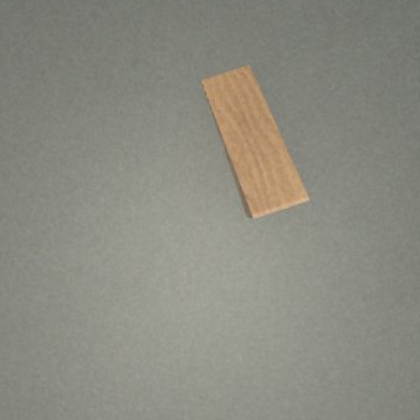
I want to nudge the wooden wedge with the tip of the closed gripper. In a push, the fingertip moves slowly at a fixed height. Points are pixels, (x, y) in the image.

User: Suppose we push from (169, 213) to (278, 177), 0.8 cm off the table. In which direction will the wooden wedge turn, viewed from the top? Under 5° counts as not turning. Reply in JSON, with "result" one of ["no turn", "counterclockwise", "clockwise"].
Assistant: {"result": "counterclockwise"}
